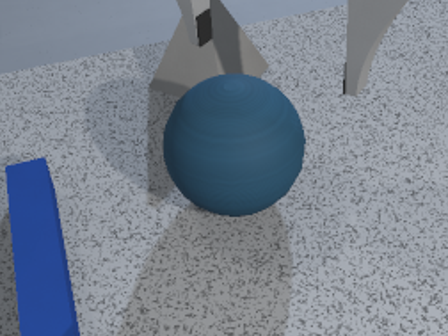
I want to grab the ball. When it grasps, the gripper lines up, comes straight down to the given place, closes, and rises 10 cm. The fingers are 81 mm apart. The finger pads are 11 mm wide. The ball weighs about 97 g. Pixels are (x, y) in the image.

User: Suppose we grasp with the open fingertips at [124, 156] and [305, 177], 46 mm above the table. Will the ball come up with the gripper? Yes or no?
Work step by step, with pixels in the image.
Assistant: Way in: clear.
The fingers overlap it by 10 mm from their tips.
They meet a corner or a slope.
That's too steep for friction to hold.
Answer: No
